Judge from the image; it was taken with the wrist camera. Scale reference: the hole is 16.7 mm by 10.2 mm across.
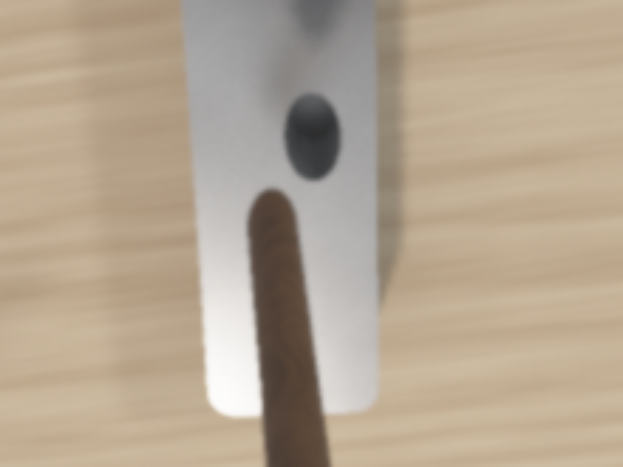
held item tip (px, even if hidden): x=272, y=227
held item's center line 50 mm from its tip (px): x=293, y=422
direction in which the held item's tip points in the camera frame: [-0.07, -0.57, 0.82]
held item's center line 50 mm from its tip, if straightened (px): x=258, y=390
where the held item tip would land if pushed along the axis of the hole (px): x=278, y=152

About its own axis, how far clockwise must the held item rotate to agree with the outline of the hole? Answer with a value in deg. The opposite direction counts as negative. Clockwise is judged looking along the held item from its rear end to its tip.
-2

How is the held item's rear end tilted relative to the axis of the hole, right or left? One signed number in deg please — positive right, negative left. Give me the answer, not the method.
5

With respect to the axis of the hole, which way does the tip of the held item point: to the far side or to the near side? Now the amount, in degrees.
near side, 6 degrees

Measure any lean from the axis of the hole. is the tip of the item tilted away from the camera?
no

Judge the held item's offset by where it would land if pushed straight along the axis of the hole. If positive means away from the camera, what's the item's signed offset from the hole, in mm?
+3.0 mm

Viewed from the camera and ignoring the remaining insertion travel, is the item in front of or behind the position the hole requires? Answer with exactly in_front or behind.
behind
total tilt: 8 degrees
